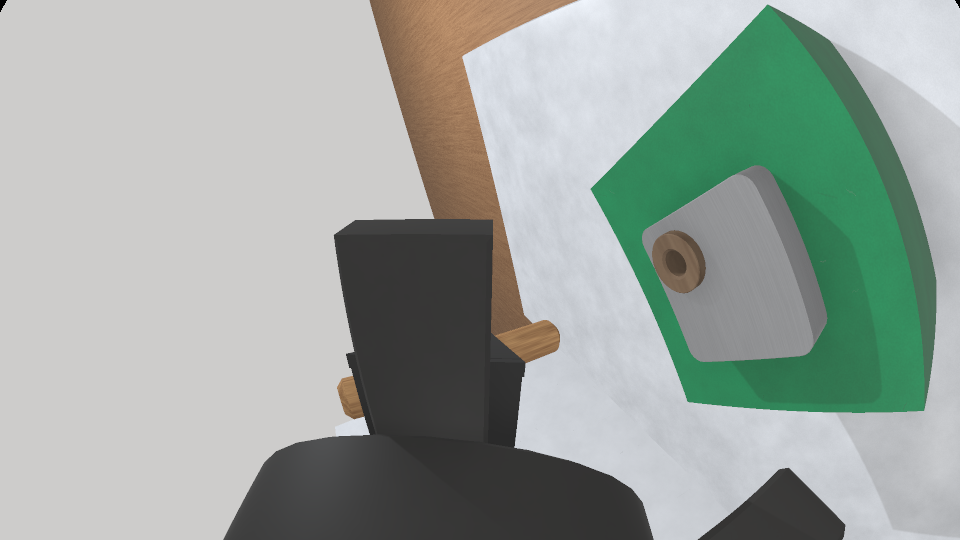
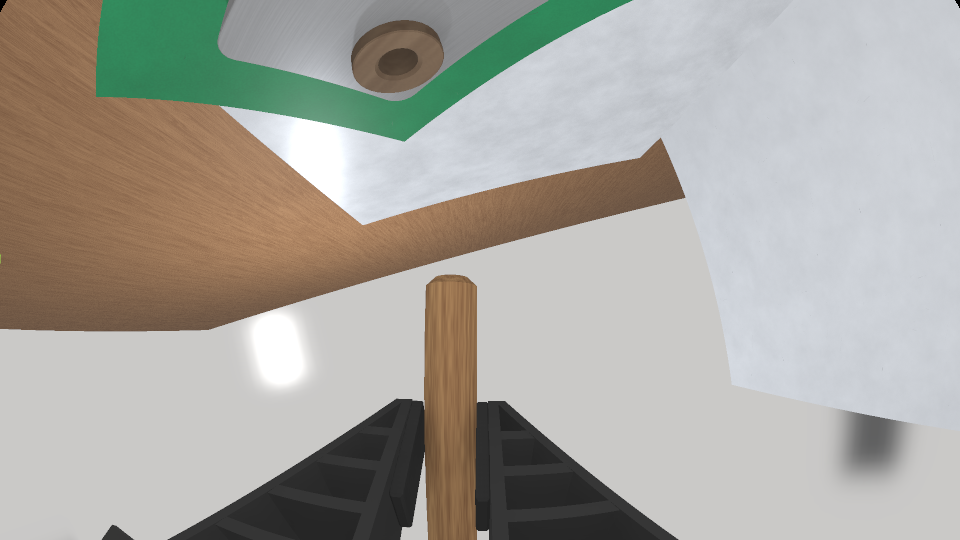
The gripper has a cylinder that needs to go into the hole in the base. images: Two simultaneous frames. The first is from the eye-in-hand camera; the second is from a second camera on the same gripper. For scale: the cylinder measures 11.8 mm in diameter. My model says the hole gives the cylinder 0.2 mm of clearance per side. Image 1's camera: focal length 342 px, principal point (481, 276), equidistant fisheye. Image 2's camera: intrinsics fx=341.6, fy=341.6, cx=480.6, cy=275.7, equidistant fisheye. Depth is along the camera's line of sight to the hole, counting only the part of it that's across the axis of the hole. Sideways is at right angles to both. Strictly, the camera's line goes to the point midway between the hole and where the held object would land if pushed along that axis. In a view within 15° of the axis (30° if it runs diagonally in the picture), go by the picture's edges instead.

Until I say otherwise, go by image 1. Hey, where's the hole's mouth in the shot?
(674, 264)
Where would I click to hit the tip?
(552, 334)
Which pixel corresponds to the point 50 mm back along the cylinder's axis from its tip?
(415, 380)
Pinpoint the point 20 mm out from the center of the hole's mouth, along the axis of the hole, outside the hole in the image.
(644, 283)
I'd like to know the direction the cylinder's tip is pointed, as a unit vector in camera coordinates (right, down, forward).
[0.87, -0.19, 0.45]
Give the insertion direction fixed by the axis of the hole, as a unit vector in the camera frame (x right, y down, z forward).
[0.89, -0.39, 0.24]
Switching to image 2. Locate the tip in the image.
(451, 278)
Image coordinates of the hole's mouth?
(398, 64)
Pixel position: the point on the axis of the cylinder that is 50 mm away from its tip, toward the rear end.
(451, 490)
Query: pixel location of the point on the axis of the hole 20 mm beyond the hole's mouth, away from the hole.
(410, 115)
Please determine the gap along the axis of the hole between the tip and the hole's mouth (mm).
65.3 mm
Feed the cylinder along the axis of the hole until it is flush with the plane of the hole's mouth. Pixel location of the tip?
(398, 65)
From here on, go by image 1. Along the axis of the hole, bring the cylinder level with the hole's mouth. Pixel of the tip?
(674, 264)
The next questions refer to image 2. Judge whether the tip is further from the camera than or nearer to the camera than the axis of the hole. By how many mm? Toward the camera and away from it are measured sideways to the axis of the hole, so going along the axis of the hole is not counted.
0.0 mm
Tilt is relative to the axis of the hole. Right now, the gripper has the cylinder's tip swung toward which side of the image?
Right
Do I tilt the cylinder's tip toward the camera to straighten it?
Yes.
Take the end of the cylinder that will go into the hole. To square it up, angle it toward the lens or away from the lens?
Toward the lens
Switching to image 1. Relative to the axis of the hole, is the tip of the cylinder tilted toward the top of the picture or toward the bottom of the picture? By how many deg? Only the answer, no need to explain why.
down, 6 degrees
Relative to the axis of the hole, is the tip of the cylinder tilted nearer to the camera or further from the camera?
further
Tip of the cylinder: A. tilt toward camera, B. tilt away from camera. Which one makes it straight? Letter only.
A
